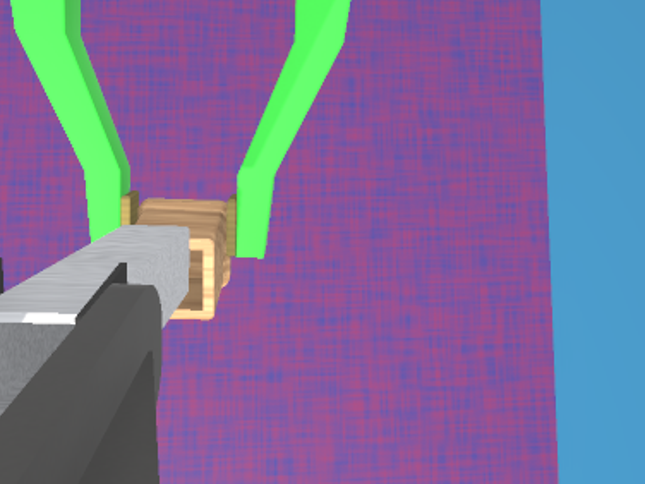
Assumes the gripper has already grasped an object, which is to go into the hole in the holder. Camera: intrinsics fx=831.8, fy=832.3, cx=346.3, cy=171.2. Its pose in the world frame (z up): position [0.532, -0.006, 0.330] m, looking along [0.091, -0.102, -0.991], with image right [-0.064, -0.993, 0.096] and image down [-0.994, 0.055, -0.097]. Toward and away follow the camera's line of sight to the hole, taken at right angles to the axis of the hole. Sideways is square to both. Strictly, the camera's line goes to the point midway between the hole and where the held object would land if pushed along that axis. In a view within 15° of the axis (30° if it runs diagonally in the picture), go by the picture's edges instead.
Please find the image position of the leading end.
(154, 259)

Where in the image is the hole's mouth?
(170, 279)

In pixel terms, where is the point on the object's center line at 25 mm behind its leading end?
(129, 282)

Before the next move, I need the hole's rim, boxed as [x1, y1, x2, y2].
[135, 247, 203, 310]

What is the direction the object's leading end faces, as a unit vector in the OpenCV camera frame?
[-0.05, -0.06, 1.00]

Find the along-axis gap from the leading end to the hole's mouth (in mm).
16

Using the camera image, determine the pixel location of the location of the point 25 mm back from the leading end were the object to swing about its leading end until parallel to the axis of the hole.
(129, 310)

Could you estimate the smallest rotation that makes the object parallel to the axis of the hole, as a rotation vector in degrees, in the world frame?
[-1, -12, 1]

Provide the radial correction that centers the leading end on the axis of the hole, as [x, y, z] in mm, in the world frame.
[-10.7, 0.2, -4.2]

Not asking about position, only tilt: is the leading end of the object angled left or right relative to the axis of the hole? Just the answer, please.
Right

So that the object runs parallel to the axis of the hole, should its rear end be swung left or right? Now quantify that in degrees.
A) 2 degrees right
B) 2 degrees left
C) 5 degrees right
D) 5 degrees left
C

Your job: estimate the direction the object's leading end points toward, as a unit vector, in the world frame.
[0.16, -0.06, -0.99]

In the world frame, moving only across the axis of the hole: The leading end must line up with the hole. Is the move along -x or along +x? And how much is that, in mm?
11 mm -x

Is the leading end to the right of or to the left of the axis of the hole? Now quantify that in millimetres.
5 mm left

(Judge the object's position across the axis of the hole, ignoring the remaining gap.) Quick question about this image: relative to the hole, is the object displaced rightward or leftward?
It's displaced leftward.

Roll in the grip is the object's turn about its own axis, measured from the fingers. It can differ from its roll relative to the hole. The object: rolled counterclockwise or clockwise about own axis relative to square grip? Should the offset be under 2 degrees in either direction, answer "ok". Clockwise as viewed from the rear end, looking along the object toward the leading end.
ok

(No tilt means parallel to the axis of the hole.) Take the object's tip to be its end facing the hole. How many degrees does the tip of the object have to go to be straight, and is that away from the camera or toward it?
12°, toward the camera

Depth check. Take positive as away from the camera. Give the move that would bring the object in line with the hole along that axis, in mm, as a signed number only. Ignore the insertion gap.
+10

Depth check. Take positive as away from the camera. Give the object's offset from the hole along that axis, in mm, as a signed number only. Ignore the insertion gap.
-10
